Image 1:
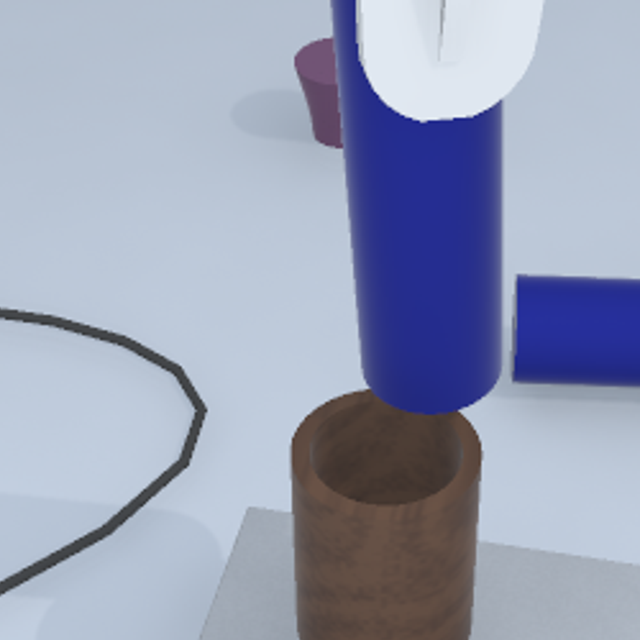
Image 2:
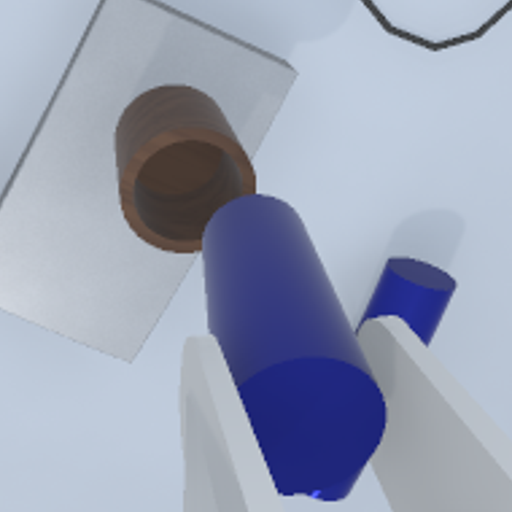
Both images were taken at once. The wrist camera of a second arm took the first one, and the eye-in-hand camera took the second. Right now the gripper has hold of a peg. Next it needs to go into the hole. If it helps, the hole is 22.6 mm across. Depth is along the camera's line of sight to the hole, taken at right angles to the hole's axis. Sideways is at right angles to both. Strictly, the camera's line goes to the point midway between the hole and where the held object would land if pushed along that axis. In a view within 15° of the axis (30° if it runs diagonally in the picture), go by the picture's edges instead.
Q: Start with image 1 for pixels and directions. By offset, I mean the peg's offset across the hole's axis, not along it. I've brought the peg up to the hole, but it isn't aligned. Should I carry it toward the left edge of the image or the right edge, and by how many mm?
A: The left edge, 6.5 mm
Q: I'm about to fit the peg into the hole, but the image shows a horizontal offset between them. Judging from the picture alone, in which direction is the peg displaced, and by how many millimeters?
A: Right, 6.5 mm.
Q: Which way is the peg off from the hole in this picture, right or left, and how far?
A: Right, 6.5 mm
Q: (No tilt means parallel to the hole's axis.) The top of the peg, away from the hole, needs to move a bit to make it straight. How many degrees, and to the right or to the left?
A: 3° to the right
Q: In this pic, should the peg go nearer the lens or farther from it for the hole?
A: Nearer
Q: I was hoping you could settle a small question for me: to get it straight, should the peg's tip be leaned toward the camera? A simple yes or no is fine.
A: Yes
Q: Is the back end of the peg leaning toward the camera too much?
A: Yes
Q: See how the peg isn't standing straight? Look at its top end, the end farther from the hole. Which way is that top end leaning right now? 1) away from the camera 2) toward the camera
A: 2
